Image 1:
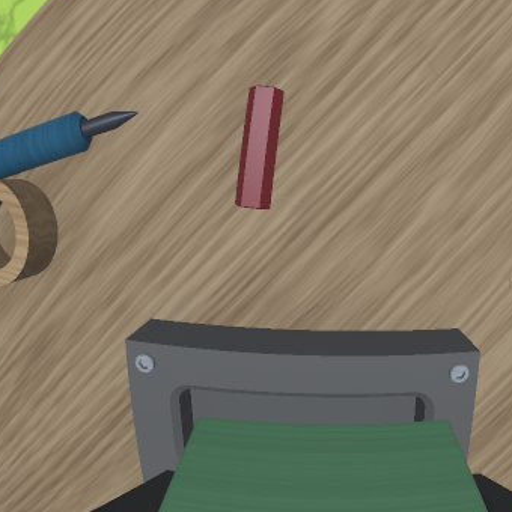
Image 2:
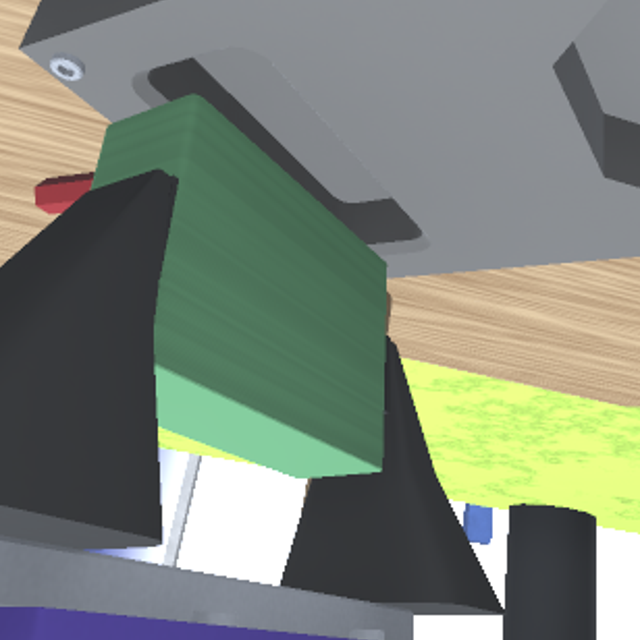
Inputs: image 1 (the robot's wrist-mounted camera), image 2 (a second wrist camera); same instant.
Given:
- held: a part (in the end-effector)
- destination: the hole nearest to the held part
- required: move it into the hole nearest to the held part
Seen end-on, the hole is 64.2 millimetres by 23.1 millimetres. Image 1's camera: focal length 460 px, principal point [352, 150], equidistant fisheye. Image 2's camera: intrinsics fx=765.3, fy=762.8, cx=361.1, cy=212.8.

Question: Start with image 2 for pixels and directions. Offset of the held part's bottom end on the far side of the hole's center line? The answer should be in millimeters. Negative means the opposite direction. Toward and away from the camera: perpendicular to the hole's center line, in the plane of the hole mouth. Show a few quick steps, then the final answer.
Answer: Image 2: leading end at [265, 204], hole at [299, 175]
Image 1: leading end at [323, 452], hole at [301, 437]
Let g be the gap along the axis, d the offset away from image 2's camera, and s the offset to the right in image 2
s ≈ -4.8 mm
In image 2 it looks 6.3 mm out along the axis: 0.86 g + 0.5 d + 0.01 s = 6.3
In image 1 it looks 3.3 mm out along the axis: 0.53 g - 0.51 d + 0.68 s = 3.3
Solving: g = 9.3 mm, d = -3.2 mm
Final answer: -3.2

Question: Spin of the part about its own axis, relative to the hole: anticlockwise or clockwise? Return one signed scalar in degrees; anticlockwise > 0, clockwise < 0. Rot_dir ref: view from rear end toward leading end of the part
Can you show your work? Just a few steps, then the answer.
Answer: Across its leading end, its midline runs from [223, 216] to [309, 192]
Matched to the hole, that would run from [223, 215] to [310, 192]
So it's rolled about 1° anticlockwise
Final answer: 1

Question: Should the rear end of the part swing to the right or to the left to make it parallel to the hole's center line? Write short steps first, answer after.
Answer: Leading end at [265, 204]
30 mm back along its center line: [246, 369]
If it were straight, that would be at [226, 370]
The difference has a component of 18.8 px to the right
At about 6.48 px/mm, that's 18.8 / 6.48 = 2.9 mm
Its rear end leans asin(2.9 / 30) = 6° that way, so its leading end points to the left
Final answer: Left

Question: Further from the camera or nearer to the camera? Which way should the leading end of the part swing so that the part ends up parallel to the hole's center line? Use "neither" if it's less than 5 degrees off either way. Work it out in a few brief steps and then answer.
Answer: Leading end at [265, 204]
30 mm back along its center line: [246, 369]
If it were straight, that would be at [226, 370]
The difference has a component of 3.2 px nearer to the camera
At about 1.73 px/mm, that's 3.2 / 1.73 = 1.8 mm
Its rear end leans asin(1.8 / 30) = 3° that way, so its leading end points further from the camera
Final answer: neither
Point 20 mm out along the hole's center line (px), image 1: [298, 482]
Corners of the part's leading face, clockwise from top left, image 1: [196, 415], [450, 418], [442, 473], [205, 470]
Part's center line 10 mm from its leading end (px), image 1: [323, 479]
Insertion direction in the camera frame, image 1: [-0.07, 0.07, 1.00]
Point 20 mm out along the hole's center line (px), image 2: [278, 272]
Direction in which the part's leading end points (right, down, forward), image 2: [0.04, -0.86, 0.51]
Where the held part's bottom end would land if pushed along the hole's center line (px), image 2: [276, 160]
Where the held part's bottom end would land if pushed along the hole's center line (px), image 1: [322, 433]

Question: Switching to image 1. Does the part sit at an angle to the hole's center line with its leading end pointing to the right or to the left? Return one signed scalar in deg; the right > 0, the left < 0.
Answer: 1

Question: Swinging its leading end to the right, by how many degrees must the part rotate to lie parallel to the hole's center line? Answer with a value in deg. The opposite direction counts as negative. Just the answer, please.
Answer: -1
